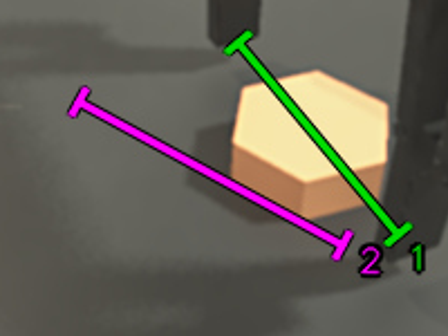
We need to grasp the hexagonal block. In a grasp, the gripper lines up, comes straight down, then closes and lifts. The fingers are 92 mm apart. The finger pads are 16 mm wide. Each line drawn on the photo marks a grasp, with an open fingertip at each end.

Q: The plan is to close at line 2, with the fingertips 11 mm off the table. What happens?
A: The fingers miss it, and close on air.
